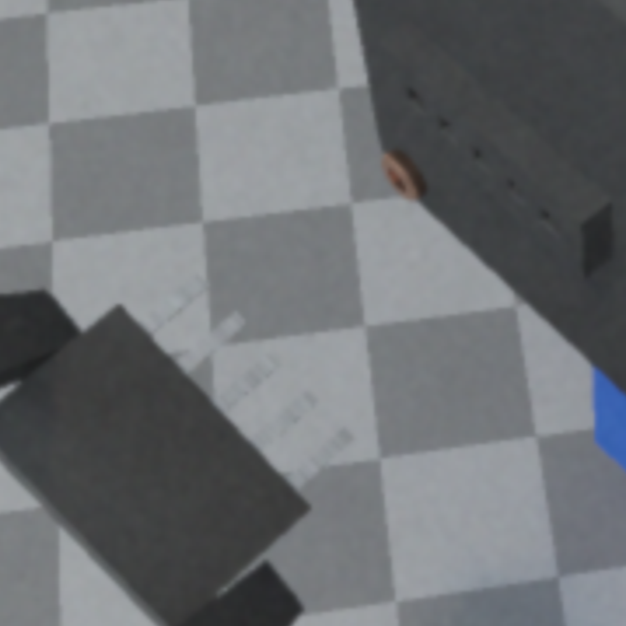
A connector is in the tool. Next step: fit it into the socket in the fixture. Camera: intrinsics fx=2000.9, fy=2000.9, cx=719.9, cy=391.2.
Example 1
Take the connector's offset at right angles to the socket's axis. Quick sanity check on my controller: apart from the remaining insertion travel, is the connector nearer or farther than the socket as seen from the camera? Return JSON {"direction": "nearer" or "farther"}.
{"direction": "farther"}

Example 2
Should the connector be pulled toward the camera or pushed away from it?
pulled

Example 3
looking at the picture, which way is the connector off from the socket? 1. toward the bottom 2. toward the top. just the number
1

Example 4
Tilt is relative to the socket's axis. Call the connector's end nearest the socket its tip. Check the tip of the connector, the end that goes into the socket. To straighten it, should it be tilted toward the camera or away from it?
Toward the camera

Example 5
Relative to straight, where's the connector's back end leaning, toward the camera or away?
It's leaning toward the camera.

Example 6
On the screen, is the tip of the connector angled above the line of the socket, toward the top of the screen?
Yes
